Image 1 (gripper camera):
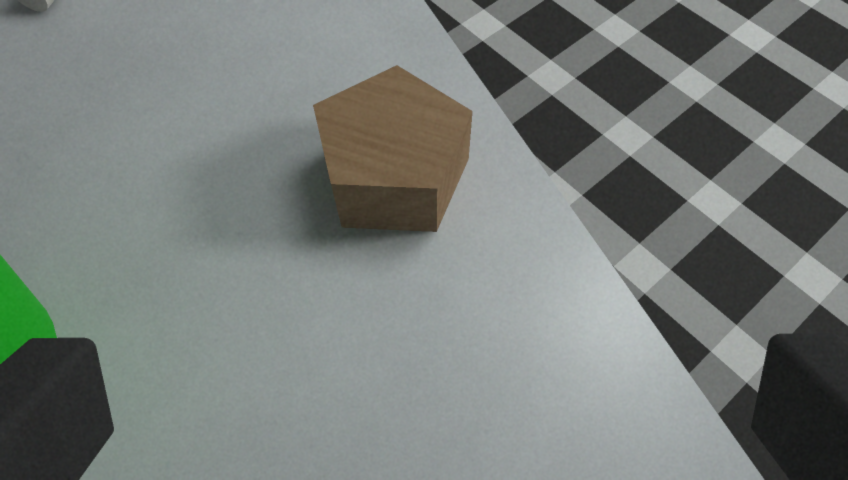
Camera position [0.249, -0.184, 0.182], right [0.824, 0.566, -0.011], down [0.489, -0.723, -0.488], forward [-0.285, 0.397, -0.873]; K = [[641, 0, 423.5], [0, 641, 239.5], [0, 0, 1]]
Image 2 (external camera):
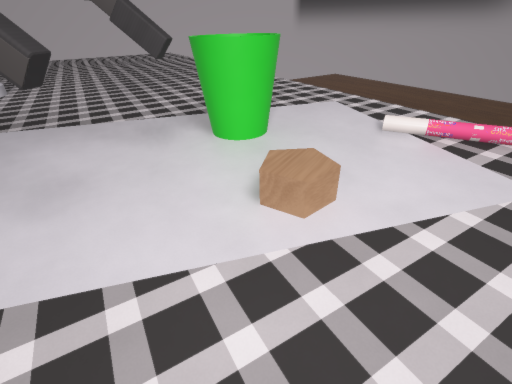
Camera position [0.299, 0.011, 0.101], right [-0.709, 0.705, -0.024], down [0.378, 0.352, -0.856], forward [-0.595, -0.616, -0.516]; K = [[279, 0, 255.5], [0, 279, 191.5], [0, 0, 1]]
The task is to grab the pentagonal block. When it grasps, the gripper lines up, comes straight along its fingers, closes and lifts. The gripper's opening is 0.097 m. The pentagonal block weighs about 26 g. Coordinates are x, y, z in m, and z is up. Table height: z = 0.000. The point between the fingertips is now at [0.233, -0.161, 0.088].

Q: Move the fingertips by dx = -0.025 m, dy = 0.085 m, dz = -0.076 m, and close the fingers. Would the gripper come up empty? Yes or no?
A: Yes

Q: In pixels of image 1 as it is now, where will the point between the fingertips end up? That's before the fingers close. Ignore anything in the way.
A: [517, 192]

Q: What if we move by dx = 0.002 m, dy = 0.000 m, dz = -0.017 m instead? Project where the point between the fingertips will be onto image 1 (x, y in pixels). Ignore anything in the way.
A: [442, 422]
